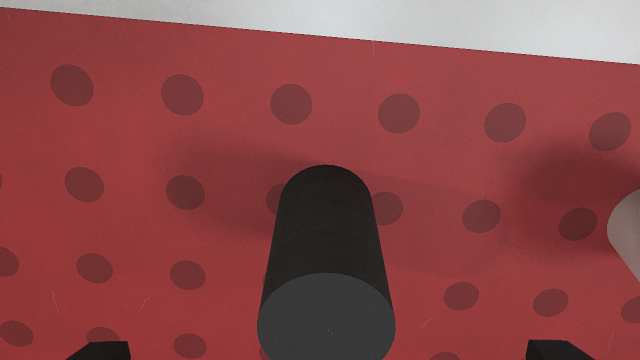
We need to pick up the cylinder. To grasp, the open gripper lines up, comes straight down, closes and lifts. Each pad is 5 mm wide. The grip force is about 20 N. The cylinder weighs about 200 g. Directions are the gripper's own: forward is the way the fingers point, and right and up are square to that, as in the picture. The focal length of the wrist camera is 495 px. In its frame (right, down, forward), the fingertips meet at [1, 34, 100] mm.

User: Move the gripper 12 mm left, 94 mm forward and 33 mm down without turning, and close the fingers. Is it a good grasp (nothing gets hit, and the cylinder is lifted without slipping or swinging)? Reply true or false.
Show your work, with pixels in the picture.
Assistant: Open fingertips: [196, 242] and [395, 241]
Their height above the table: 78 mm
Way in: clear.
The fingers overlap it by 23 mm from their tips.
They meet a corner or a slope.
That's too steep for friction to hold.
Answer: false

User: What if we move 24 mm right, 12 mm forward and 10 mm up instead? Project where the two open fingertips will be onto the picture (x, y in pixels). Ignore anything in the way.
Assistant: [250, 272] and [624, 270]

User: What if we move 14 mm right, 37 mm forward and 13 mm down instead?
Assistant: [234, 289] and [520, 288]
